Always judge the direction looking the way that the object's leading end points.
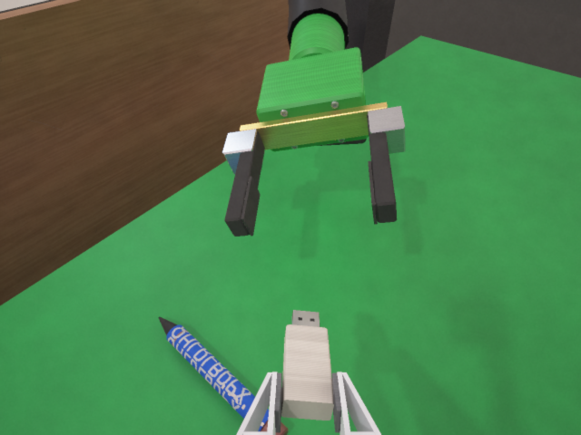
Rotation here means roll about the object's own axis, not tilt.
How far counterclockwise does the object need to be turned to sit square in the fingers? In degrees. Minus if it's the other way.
+7
